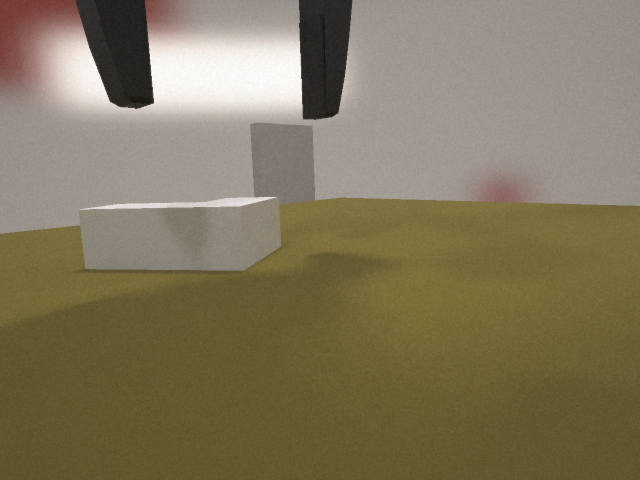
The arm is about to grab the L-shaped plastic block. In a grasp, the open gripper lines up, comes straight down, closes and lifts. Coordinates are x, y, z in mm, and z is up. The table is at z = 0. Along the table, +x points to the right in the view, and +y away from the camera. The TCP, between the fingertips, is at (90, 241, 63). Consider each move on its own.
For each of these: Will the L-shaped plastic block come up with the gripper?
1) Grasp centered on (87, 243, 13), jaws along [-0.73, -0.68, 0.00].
No
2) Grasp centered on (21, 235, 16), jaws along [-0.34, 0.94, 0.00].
No
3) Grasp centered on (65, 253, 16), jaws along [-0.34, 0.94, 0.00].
Yes
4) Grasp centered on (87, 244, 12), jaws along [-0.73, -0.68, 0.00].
No
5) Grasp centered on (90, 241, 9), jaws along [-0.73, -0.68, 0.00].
No
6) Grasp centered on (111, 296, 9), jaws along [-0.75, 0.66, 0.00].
No
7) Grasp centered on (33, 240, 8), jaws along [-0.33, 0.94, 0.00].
Yes
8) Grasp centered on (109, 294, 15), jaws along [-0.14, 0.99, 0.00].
No
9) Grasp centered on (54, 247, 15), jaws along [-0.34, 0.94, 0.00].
Yes
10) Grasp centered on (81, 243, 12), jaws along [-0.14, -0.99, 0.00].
No
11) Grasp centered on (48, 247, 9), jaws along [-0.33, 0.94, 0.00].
Yes
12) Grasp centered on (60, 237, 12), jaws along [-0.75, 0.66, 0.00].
No
